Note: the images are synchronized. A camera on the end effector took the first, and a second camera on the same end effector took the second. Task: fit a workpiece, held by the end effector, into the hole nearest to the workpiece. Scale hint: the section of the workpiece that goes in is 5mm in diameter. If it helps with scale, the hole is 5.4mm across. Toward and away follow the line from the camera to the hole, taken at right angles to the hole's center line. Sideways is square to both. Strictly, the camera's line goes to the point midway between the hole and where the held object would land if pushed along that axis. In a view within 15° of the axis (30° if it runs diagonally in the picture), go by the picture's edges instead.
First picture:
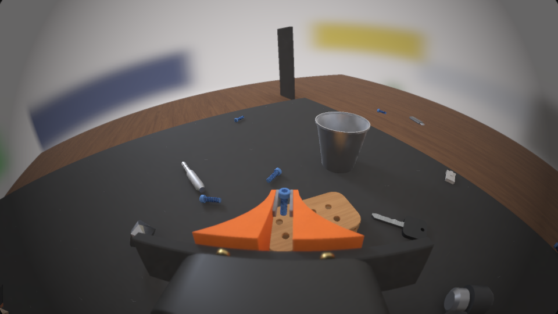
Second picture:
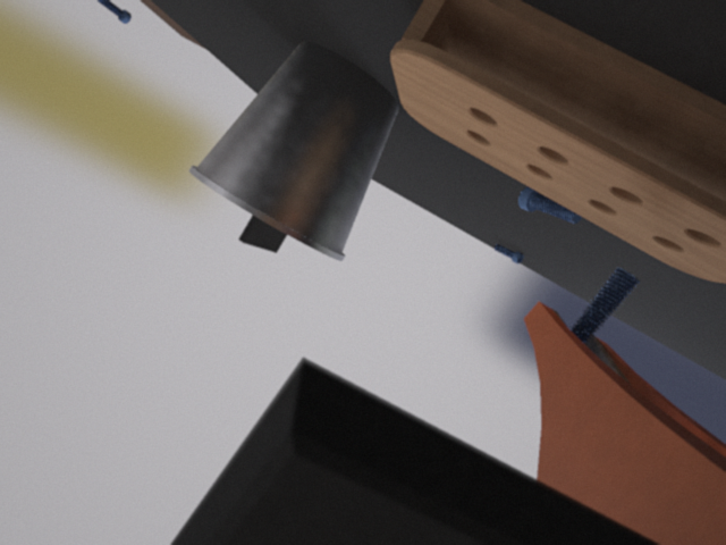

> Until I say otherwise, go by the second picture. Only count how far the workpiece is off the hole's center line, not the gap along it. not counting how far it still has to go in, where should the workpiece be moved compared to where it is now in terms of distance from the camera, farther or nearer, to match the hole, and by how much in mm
farther, 1.5 mm

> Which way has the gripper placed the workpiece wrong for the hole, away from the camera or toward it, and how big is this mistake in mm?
Toward the camera, 1.5 mm.

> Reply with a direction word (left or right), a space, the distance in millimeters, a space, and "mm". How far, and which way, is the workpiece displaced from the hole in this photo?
left 2.9 mm

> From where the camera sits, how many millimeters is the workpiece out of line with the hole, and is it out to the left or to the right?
2.9 mm, to the left

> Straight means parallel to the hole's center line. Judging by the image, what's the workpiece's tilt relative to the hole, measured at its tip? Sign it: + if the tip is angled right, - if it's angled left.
6°

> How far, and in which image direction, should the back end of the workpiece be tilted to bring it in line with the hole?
6° to the right

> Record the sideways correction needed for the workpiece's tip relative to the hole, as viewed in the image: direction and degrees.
Left, 6°
